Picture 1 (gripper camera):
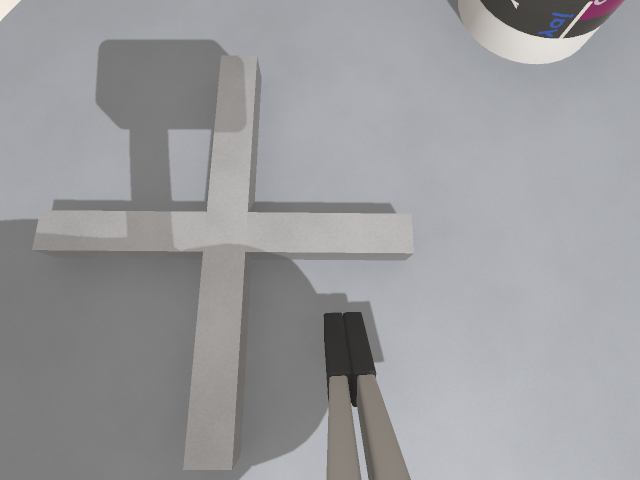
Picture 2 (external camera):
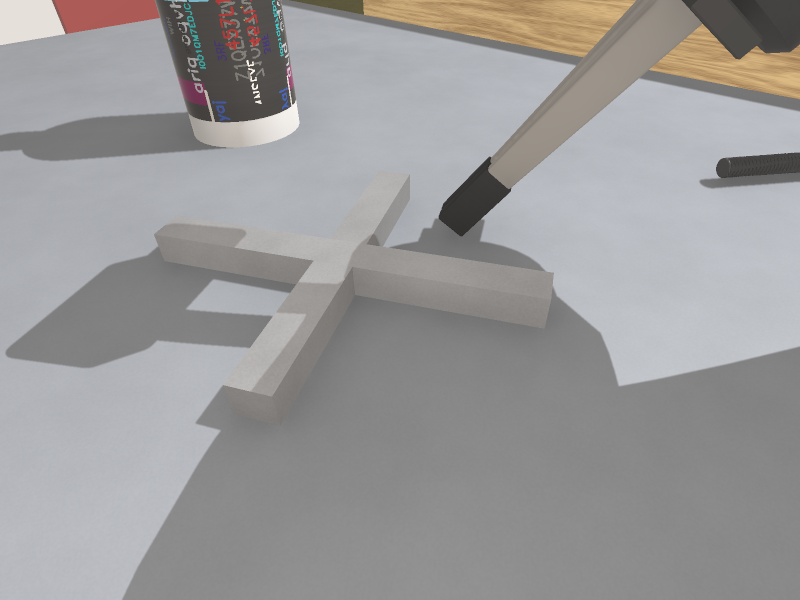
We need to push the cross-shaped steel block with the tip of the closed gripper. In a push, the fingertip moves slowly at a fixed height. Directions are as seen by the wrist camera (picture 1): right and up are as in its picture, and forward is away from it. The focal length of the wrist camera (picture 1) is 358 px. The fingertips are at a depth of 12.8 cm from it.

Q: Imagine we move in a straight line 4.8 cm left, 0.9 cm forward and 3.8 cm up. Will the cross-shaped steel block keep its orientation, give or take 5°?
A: Yes

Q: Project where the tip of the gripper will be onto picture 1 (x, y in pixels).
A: (215, 223)

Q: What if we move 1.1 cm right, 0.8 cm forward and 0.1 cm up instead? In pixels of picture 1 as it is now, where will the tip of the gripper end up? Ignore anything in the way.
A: (370, 319)
